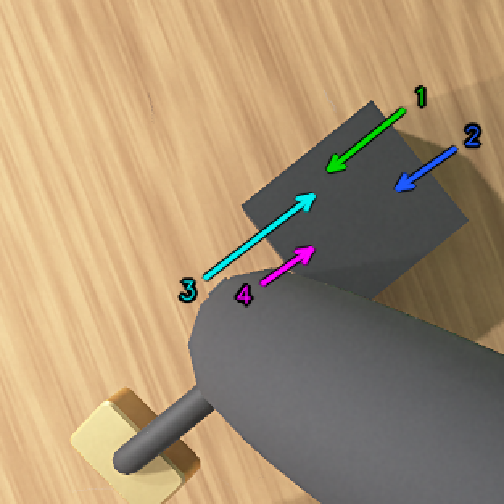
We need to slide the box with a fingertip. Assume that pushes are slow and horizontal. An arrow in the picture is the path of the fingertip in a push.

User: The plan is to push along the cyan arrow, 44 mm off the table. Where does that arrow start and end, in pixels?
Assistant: From (206, 277) to (312, 196)

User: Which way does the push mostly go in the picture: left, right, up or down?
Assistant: right

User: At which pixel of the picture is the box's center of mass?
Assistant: (353, 218)

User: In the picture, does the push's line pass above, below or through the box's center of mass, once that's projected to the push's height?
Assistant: Above it

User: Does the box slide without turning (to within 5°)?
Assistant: No
